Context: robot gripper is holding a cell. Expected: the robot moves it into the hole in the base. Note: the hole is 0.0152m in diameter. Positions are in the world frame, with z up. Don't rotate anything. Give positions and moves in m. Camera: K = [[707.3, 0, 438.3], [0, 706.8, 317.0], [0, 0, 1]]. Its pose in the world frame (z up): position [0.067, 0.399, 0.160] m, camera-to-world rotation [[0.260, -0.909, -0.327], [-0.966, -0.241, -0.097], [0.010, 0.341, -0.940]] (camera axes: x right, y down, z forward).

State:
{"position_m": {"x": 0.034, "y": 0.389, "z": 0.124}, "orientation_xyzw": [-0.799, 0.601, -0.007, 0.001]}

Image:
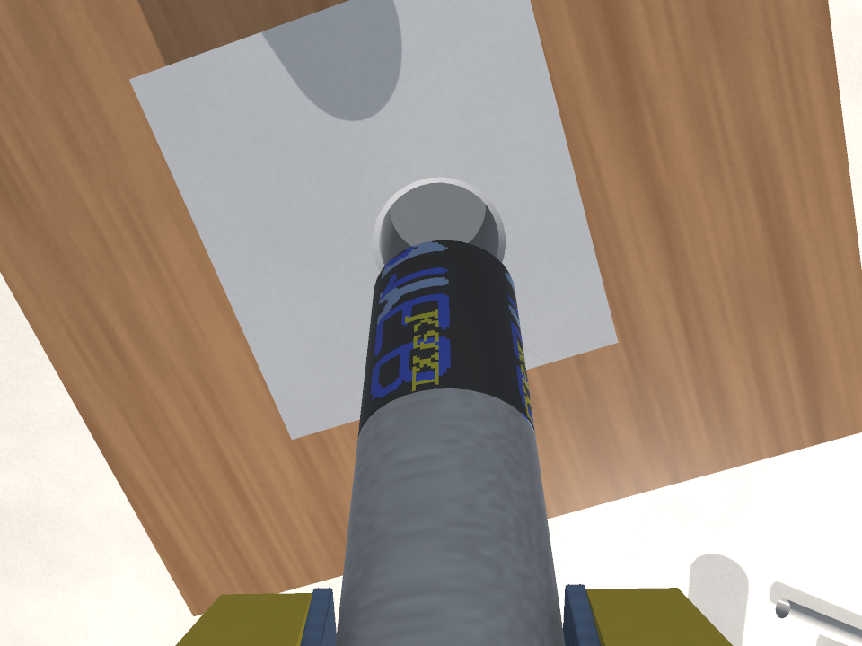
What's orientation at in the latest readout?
[-0.799, 0.601, -0.007, 0.001]

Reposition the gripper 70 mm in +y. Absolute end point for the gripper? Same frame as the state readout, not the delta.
{"x": 0.034, "y": 0.459, "z": 0.124}

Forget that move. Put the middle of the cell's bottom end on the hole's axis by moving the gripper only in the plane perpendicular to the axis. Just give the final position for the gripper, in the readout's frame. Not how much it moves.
{"x": 0.035, "y": 0.390, "z": 0.124}
